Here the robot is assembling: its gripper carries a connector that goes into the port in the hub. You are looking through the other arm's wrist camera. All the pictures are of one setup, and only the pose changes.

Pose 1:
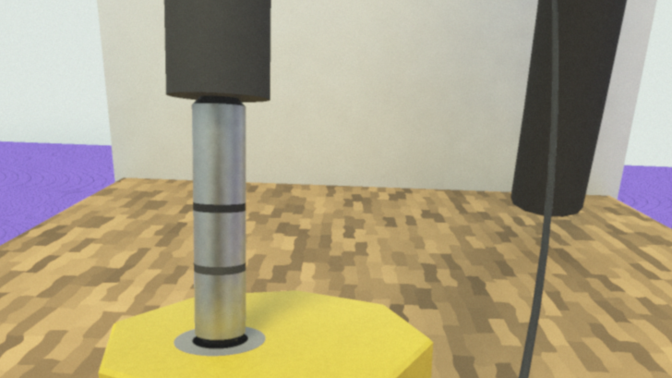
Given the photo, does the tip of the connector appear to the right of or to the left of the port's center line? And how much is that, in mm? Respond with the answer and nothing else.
0.0 mm
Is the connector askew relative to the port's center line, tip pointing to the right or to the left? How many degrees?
0.0°
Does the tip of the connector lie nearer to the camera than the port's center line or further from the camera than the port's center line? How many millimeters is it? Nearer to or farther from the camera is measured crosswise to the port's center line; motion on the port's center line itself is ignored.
0.0 mm
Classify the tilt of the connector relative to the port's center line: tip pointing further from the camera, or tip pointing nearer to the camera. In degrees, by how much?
0.0°
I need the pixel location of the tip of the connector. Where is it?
(220, 338)
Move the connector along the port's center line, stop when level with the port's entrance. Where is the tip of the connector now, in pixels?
(220, 339)

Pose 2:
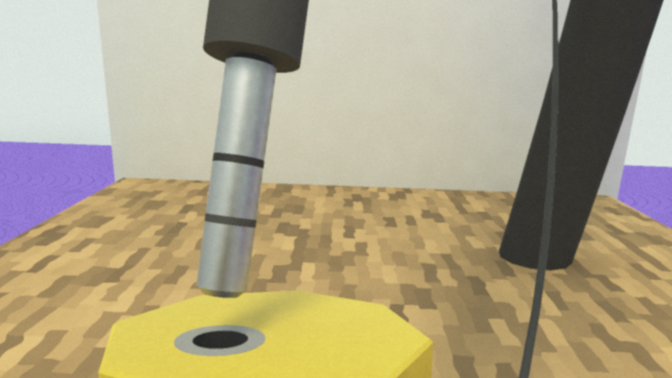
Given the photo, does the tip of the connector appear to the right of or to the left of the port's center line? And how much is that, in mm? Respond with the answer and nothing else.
0.1 mm right
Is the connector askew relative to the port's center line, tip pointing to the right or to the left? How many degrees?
7.6° left
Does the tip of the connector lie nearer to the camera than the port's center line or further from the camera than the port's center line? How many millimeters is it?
0.1 mm further
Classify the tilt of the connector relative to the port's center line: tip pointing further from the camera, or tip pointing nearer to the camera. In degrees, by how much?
5.9° nearer
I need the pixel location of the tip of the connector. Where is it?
(221, 294)
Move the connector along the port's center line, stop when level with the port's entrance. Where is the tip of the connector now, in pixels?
(221, 339)

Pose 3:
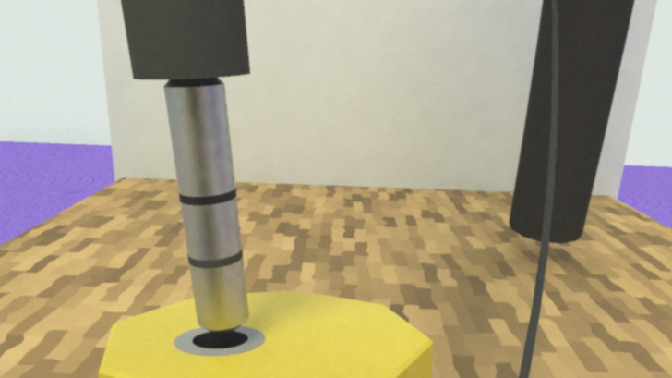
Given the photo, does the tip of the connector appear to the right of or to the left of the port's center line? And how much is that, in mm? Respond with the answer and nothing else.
0.5 mm right
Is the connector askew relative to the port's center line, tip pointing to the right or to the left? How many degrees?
6.0° right
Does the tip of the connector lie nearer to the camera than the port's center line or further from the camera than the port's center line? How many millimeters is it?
1.1 mm nearer
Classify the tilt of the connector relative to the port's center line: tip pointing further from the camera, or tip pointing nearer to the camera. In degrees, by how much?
10.0° further
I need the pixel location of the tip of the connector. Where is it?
(224, 324)
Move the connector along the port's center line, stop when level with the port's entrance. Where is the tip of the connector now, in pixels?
(224, 342)

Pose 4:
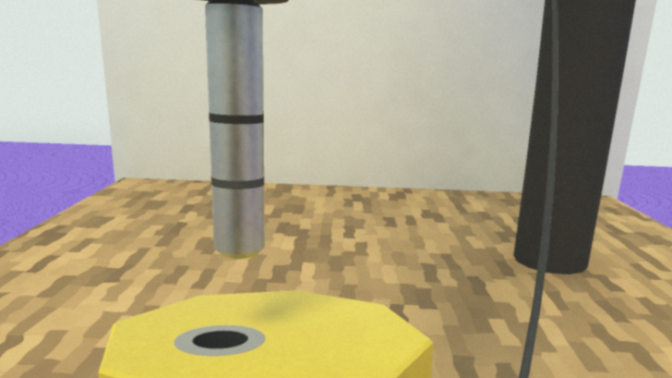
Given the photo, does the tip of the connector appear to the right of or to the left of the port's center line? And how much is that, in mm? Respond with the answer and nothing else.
2.4 mm right
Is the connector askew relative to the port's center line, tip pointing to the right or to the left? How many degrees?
1.4° right
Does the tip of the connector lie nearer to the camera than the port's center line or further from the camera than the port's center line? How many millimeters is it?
0.8 mm further
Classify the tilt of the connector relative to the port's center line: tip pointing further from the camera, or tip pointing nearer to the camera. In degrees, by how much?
8.2° further
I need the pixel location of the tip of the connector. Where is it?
(239, 253)
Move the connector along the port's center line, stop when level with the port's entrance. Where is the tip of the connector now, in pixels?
(239, 336)

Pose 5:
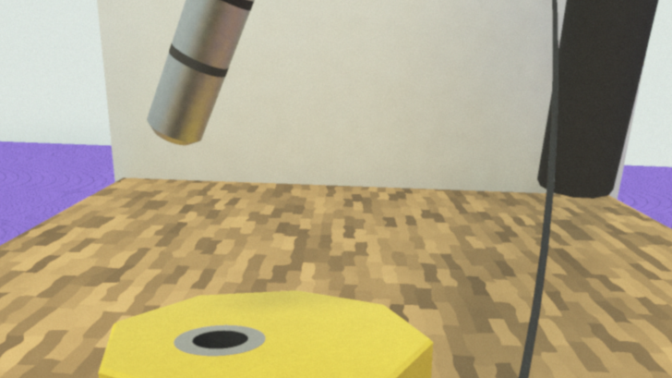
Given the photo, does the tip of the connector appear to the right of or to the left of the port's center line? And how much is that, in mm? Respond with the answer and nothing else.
5.3 mm left
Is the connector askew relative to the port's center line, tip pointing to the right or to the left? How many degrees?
19.0° left
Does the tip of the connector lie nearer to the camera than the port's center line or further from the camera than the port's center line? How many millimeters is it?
1.4 mm nearer
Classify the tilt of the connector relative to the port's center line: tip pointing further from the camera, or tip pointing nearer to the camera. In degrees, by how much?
23.3° further
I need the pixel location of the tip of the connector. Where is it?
(172, 135)
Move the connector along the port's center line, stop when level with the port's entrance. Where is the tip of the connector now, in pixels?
(176, 346)

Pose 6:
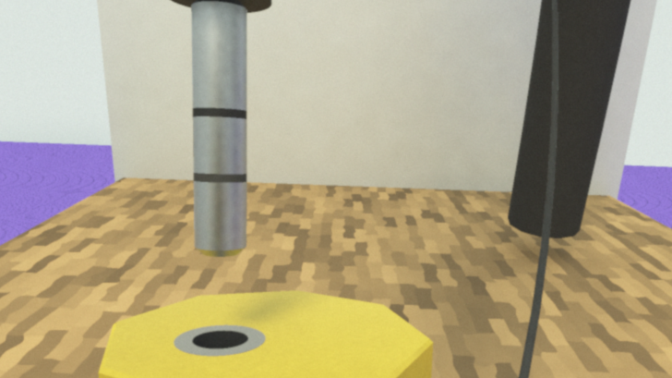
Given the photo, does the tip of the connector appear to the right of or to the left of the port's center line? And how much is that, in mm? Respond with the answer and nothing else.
0.1 mm right
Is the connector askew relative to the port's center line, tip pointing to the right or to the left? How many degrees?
0.0°
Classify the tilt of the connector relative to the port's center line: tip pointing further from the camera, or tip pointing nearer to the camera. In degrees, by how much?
0.0°
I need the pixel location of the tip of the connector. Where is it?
(220, 253)
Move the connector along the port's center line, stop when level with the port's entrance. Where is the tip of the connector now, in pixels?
(221, 339)

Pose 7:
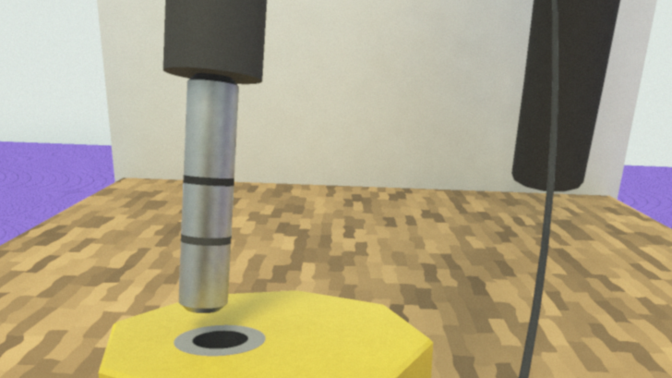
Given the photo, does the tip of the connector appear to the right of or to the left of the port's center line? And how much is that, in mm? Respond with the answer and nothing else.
2.2 mm left
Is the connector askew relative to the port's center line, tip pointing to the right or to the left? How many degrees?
3.0° left
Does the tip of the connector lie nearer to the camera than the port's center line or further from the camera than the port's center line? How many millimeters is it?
3.7 mm further
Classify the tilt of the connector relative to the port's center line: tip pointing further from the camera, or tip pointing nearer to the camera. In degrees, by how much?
0.4° nearer
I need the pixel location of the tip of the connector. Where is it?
(203, 308)
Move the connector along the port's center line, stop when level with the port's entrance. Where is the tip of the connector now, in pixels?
(203, 331)

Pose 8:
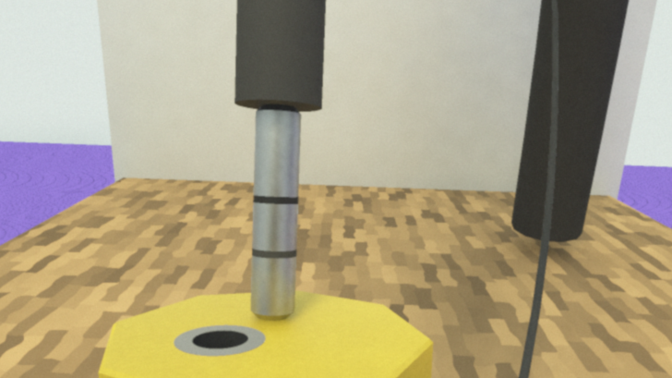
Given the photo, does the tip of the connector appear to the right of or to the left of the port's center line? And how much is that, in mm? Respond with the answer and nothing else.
6.9 mm right
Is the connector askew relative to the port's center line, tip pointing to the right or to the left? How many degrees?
1.2° left
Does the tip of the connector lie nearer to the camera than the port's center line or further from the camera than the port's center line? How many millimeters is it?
8.3 mm further
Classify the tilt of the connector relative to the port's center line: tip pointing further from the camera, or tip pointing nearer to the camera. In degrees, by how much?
2.8° nearer
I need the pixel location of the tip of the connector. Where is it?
(272, 316)
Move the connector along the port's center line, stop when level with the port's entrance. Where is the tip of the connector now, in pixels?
(272, 318)
